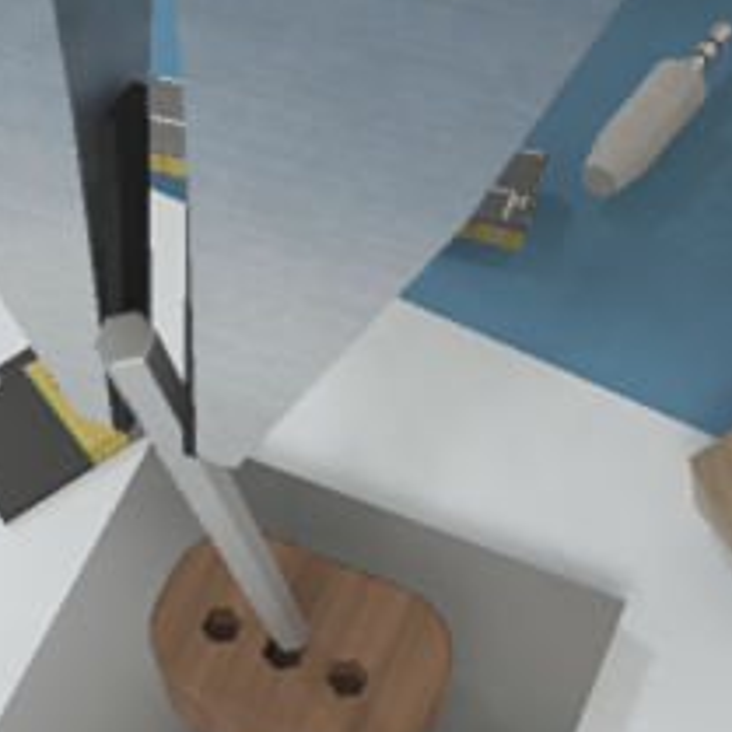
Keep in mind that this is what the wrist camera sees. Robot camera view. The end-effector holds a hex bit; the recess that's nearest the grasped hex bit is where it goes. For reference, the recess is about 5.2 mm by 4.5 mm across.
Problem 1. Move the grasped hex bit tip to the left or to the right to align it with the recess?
left

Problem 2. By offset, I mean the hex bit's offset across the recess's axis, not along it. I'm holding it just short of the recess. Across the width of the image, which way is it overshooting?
To the right.

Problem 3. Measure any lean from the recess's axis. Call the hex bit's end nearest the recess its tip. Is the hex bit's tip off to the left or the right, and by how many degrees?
The right, 8°

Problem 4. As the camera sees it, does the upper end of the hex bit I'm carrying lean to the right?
No

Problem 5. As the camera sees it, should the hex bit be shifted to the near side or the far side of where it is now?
the near side

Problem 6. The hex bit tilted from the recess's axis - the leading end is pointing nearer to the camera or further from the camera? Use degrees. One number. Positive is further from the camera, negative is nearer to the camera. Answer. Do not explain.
4

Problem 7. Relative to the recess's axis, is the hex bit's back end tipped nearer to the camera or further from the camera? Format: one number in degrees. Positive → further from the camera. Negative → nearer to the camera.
-4

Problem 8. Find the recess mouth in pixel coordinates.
(284, 649)

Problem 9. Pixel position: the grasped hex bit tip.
(291, 634)

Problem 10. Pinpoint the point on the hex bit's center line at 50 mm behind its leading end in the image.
(199, 472)

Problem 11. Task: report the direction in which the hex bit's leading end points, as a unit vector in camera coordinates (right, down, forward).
[0.25, 0.30, 0.92]

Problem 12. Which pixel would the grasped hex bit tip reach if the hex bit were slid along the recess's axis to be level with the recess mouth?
(291, 635)

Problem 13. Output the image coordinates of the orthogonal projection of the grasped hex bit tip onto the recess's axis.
(283, 648)
